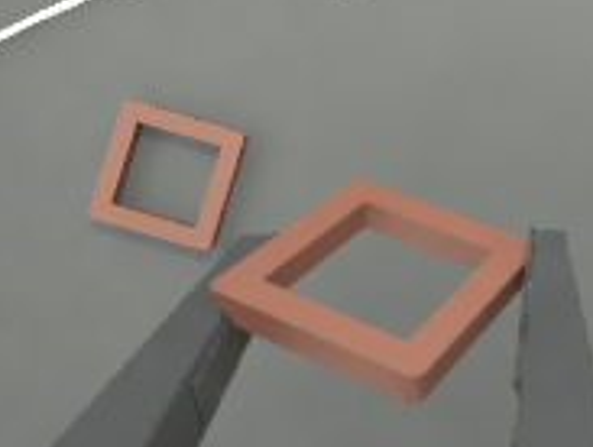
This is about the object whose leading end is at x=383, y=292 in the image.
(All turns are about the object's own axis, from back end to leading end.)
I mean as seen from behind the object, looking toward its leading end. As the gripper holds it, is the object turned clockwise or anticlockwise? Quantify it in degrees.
Clockwise, 24°
